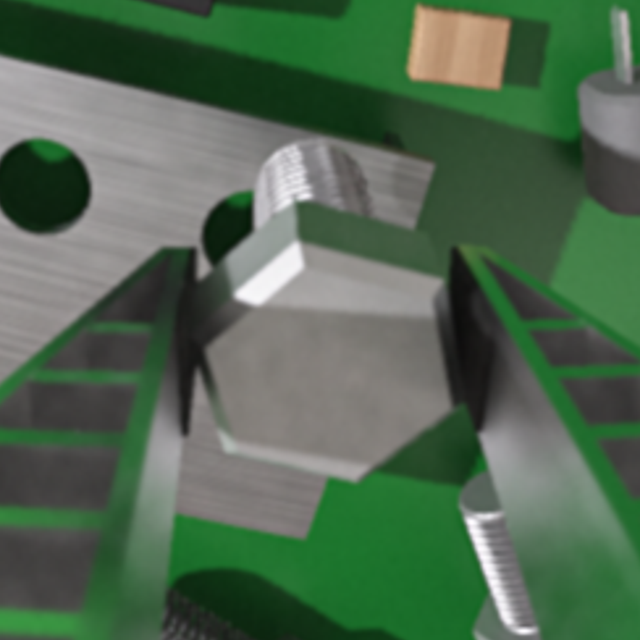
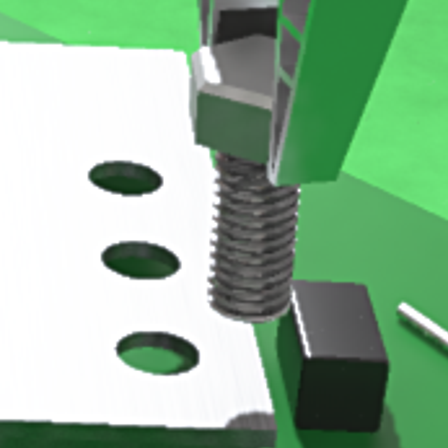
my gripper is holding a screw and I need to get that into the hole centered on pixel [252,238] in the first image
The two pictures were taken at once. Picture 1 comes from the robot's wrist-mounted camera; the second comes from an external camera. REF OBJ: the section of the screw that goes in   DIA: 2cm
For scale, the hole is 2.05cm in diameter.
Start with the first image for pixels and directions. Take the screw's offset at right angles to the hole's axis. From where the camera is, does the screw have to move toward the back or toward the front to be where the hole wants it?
back
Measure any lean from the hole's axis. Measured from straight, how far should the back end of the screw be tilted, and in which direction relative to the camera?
3°, toward the camera
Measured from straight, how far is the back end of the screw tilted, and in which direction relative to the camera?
3°, away from the camera
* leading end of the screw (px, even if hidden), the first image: (311, 190)
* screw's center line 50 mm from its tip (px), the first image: (326, 332)
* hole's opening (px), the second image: (157, 352)
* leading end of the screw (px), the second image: (248, 303)
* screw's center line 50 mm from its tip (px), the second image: (262, 111)
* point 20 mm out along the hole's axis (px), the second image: (166, 279)
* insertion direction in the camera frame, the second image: [-0.05, 0.90, 0.43]
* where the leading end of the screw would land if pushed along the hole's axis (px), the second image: (239, 370)
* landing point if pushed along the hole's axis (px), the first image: (306, 159)
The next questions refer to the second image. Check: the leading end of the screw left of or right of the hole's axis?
right
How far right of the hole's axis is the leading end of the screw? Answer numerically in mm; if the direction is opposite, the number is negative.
19
